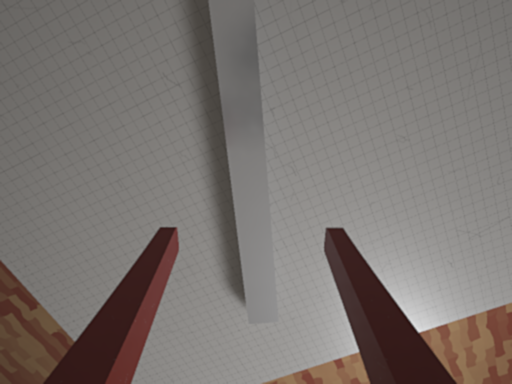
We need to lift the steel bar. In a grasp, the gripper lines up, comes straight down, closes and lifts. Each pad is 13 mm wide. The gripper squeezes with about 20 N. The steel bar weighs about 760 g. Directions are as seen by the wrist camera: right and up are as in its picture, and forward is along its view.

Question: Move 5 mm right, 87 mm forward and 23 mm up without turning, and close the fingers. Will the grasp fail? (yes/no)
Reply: no

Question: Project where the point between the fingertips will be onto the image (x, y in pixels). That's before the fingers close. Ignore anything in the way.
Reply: [260, 189]

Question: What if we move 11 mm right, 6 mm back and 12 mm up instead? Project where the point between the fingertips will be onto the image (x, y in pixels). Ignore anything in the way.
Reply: [277, 212]

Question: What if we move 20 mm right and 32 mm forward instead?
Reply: [289, 229]

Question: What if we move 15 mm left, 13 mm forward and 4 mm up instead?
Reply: [221, 225]

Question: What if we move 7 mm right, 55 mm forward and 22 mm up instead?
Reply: [263, 189]

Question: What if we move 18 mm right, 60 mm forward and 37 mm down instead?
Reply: [281, 282]

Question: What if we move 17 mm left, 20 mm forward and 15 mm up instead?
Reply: [218, 202]

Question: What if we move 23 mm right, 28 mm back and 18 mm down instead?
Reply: [312, 296]

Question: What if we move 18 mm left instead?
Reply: [212, 237]
